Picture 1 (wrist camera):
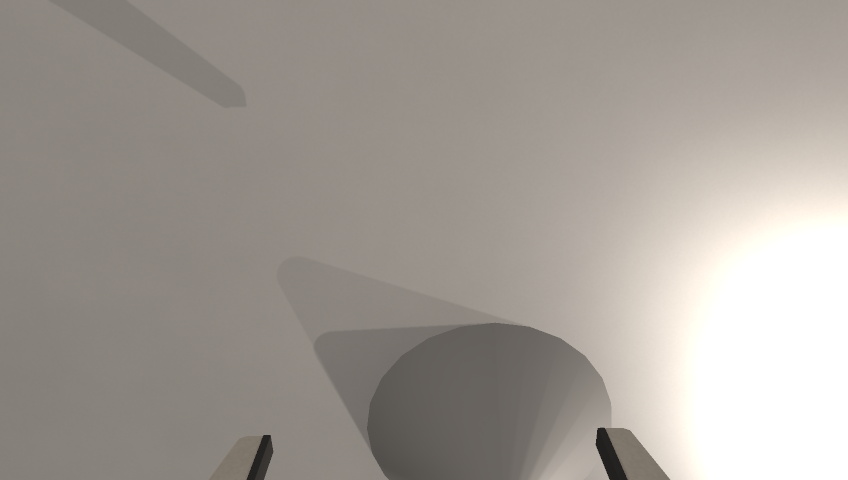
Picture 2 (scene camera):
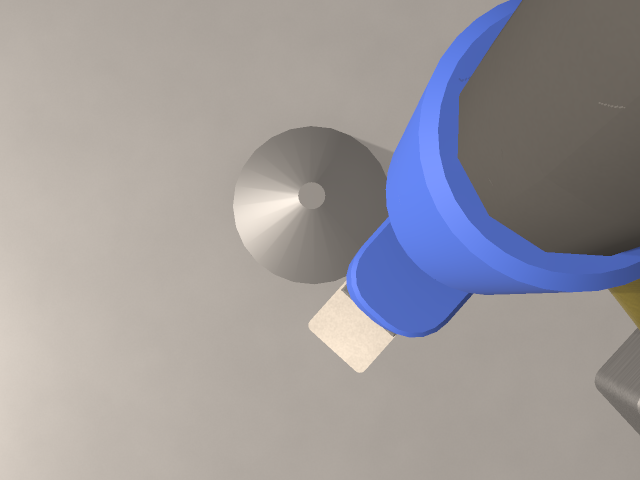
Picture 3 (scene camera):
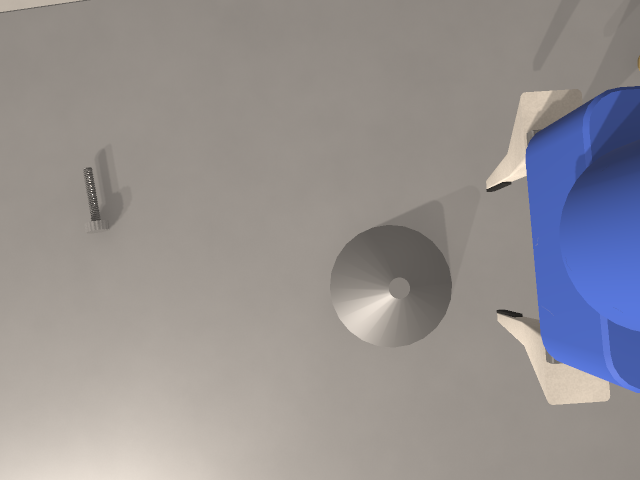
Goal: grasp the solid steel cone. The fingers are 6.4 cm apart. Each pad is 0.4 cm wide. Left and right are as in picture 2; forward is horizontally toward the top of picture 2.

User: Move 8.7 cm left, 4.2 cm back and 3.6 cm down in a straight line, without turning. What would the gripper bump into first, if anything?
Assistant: Nothing
